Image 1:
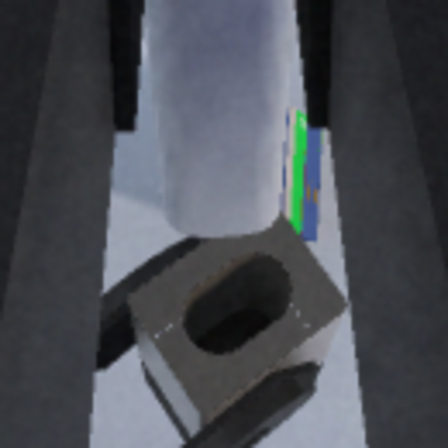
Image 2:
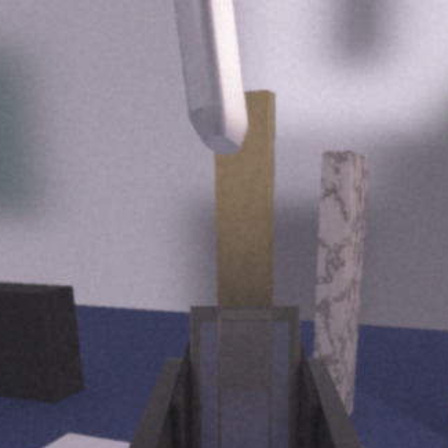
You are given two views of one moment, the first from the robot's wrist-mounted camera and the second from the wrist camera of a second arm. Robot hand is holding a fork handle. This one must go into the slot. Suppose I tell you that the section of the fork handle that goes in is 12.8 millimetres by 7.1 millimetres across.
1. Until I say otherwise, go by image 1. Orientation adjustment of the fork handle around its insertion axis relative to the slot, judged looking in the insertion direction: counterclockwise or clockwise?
counterclockwise

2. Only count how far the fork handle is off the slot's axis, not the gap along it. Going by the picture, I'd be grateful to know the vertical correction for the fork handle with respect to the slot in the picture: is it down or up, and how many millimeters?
Down, 3.1 mm

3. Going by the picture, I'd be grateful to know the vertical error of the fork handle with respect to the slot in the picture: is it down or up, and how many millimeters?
Up, 3.1 mm

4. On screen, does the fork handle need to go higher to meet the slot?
No

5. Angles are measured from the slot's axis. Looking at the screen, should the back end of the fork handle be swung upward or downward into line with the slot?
downward

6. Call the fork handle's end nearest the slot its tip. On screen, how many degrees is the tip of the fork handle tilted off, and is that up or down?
8°, down

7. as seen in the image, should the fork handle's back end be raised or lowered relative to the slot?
it should be lowered.

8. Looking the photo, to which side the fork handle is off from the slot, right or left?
Left

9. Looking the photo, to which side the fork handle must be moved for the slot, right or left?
Right

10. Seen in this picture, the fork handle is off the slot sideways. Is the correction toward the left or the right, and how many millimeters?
Toward the right, 2.3 mm
